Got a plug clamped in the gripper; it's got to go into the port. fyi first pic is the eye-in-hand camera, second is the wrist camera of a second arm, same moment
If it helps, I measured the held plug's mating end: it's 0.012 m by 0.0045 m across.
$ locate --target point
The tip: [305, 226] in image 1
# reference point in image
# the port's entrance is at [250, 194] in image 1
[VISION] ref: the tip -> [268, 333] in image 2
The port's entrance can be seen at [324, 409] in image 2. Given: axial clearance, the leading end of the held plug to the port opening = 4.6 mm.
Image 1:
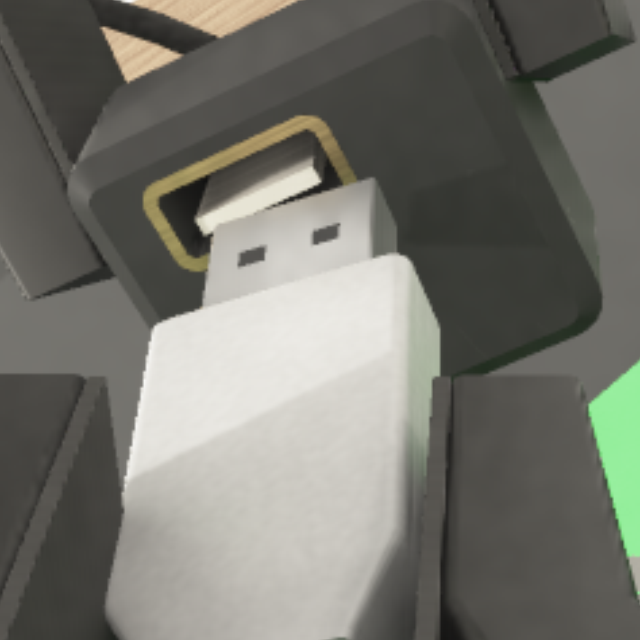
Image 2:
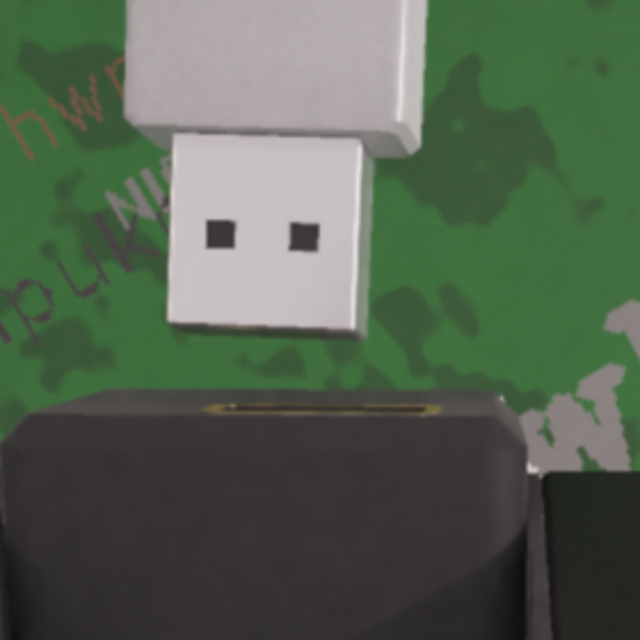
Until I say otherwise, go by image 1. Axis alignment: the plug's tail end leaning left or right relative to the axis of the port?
right
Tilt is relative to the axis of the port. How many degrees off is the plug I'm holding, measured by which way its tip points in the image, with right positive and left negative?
-4°
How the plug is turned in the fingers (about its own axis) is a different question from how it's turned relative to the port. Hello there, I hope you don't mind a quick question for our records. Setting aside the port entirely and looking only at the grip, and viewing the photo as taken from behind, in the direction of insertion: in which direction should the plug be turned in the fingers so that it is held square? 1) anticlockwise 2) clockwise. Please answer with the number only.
2
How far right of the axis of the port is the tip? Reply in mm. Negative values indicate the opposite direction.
4.2
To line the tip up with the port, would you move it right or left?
left
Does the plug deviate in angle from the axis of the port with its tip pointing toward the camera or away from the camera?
toward
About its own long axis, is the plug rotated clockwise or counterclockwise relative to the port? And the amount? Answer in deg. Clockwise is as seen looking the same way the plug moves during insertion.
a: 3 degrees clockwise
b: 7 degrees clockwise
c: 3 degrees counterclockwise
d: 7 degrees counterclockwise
b
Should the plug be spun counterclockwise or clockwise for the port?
Counterclockwise
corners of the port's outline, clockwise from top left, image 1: [153, 198], [311, 125], [347, 190], [191, 260]
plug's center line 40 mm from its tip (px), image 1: [270, 628]
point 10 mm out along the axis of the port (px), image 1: [233, 251]
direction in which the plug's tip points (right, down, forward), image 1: [-0.05, -0.69, 0.72]
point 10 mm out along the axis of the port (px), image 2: [320, 245]
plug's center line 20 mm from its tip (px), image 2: [279, 11]
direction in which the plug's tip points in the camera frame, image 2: [-0.05, 1.00, 0.08]
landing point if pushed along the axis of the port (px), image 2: [270, 406]
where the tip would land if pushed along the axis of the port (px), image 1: [311, 200]
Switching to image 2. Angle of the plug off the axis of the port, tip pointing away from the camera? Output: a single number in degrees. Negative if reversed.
-9
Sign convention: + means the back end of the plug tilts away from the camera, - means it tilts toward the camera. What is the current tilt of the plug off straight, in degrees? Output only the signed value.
+9
